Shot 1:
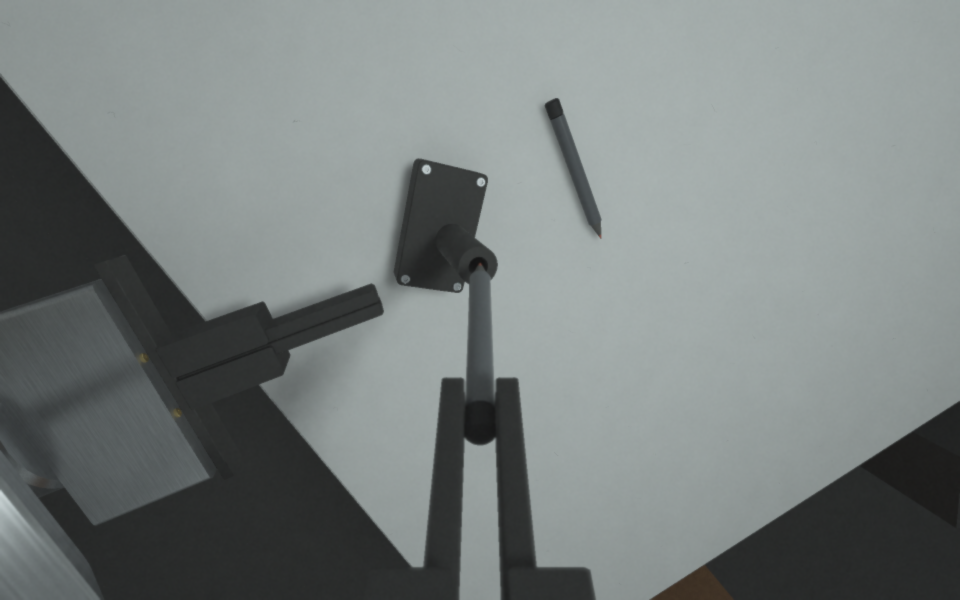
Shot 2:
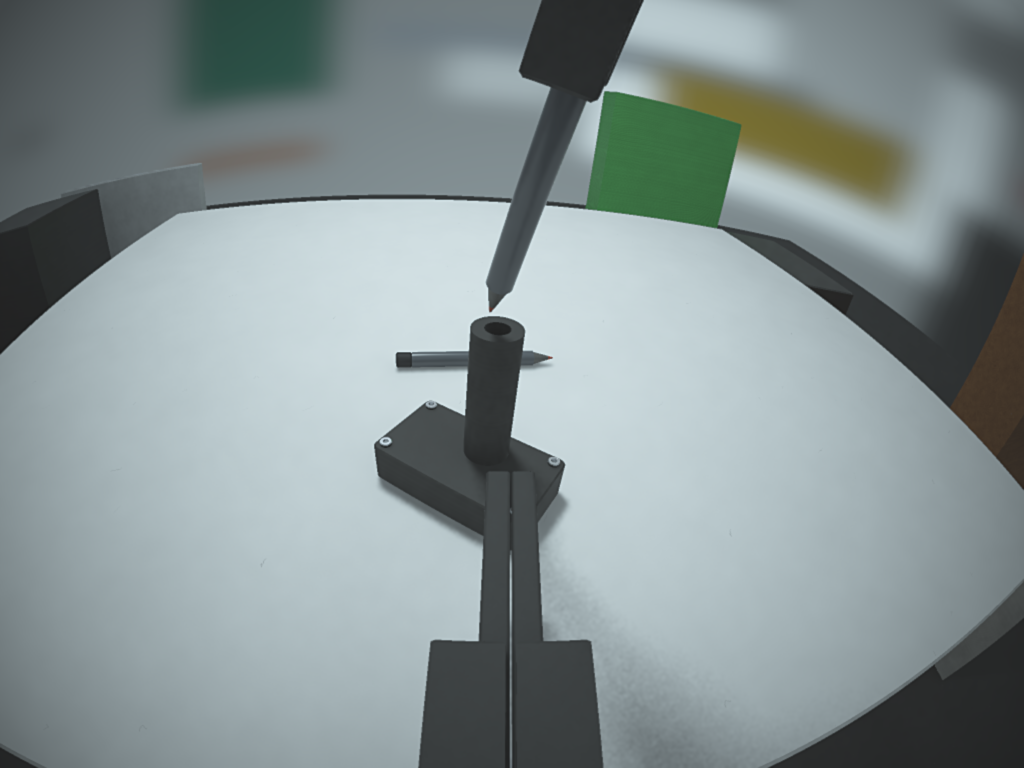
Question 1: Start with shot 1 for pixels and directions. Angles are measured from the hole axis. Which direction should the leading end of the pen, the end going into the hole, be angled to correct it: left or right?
left

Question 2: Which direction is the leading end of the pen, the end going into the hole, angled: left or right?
right

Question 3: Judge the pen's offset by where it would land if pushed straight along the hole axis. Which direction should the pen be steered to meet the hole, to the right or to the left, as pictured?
It should be steered to the right.

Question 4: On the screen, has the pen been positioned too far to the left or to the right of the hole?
It has been positioned too far to the left.

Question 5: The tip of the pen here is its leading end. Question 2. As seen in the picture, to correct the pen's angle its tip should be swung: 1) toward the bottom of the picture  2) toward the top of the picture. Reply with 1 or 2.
1

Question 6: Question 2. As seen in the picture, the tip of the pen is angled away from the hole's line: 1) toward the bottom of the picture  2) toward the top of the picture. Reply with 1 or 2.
2

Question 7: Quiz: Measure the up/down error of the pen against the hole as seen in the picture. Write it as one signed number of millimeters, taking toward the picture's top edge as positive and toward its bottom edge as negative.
+3.6 mm

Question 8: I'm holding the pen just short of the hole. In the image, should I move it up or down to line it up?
down
